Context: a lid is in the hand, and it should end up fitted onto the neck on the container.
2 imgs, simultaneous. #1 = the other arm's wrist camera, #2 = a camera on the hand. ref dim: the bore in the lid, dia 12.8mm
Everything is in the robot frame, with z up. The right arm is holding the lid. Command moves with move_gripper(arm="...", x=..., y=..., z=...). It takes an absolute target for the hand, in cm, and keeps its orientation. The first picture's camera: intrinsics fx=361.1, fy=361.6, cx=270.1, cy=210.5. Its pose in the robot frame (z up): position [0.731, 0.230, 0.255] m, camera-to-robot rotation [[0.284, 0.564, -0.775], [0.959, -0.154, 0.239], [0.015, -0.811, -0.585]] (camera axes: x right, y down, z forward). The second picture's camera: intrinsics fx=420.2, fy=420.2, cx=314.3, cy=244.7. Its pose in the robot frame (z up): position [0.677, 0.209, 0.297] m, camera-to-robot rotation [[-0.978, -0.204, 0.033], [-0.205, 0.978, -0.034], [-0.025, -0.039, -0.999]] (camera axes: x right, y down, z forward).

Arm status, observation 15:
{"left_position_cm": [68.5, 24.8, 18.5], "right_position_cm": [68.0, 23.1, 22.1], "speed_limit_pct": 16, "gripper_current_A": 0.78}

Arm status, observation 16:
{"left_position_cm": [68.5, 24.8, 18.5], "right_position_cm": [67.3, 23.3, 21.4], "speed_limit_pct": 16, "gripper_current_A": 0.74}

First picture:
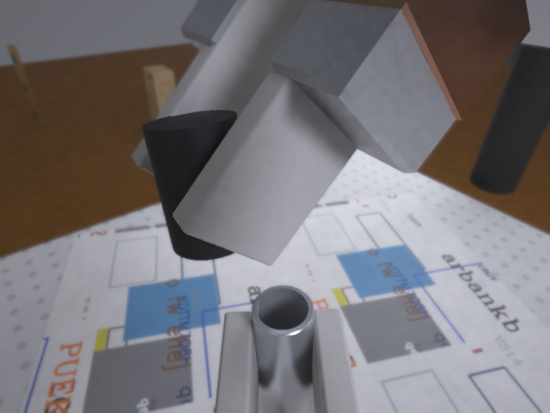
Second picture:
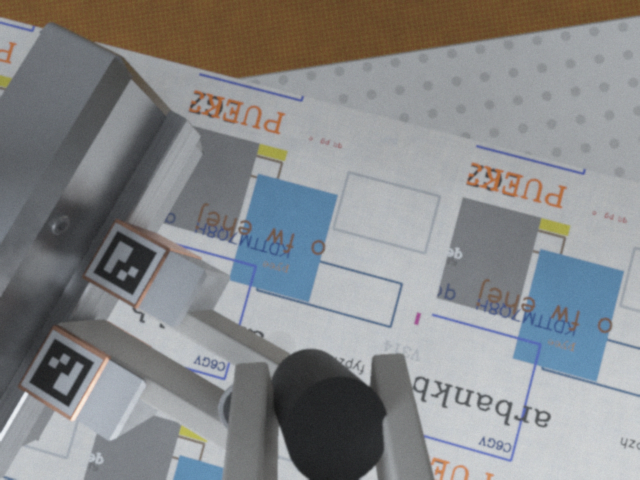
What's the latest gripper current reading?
0.74 A

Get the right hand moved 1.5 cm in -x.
move_gripper(arm="right", x=65.8, y=23.3, z=21.4)

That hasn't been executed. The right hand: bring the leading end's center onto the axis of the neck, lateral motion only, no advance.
move_gripper(arm="right", x=68.6, y=24.3, z=21.5)
